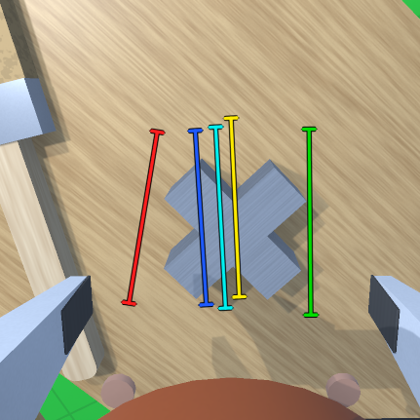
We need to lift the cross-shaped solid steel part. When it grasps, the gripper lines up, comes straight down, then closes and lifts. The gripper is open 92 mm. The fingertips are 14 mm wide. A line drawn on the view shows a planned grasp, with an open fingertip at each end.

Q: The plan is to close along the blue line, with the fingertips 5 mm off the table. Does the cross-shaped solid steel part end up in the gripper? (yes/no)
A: yes
